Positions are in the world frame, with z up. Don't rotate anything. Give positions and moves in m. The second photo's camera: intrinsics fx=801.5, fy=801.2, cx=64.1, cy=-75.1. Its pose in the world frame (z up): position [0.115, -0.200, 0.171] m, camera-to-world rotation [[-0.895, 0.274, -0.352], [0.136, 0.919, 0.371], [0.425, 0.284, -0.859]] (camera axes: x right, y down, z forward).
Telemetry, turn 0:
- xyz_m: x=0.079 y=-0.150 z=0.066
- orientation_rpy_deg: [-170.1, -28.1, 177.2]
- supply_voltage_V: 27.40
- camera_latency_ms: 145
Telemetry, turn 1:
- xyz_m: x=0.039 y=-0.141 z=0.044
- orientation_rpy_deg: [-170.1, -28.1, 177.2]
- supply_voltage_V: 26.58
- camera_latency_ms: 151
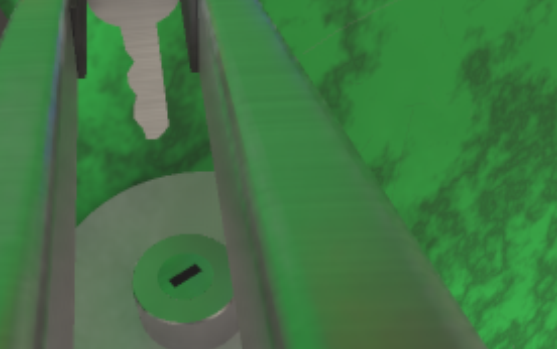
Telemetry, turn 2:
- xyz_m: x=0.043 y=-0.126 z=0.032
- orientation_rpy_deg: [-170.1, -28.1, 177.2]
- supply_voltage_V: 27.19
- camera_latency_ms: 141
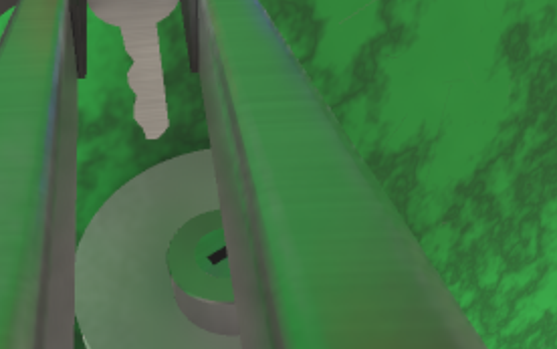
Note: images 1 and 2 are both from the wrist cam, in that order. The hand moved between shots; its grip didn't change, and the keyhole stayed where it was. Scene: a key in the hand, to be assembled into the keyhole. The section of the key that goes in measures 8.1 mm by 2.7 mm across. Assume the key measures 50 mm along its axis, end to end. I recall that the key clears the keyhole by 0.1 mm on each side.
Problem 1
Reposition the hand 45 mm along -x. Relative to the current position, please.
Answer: x=-0.045 y=0.000 z=0.000
